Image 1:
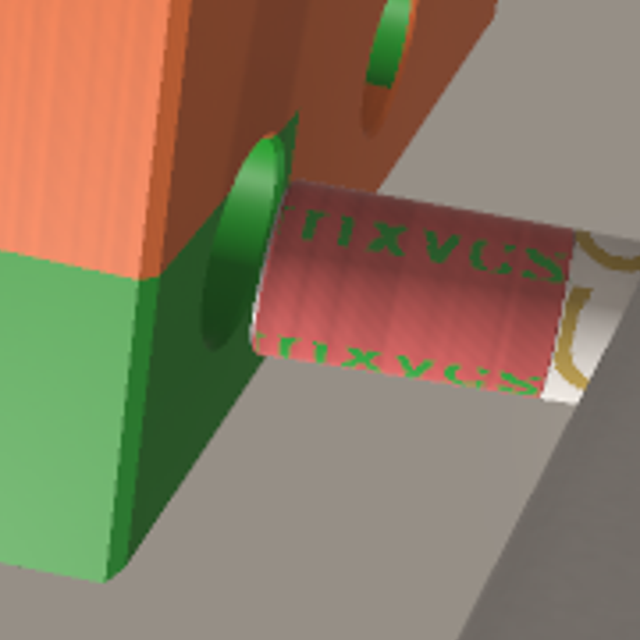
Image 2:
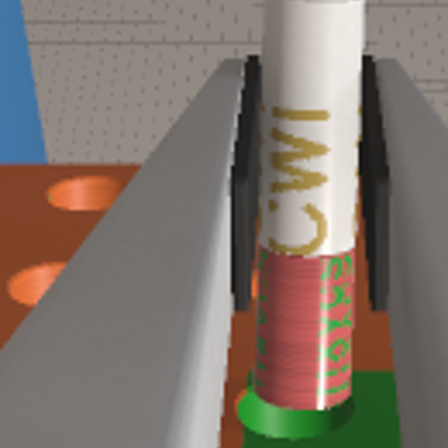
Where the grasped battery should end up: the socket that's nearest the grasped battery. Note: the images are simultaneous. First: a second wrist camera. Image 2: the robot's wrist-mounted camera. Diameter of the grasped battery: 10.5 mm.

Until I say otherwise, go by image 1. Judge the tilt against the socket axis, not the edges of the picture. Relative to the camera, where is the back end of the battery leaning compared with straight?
Away from the camera

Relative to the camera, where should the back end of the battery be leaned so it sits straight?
Toward the camera

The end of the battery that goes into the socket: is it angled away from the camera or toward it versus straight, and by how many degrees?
Toward the camera, 8°

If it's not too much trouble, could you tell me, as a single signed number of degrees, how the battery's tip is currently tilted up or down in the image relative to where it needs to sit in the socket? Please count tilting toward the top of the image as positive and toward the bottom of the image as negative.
-3°

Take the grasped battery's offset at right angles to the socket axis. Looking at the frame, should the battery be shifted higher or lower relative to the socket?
Higher

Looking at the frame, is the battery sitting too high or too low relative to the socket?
Too low
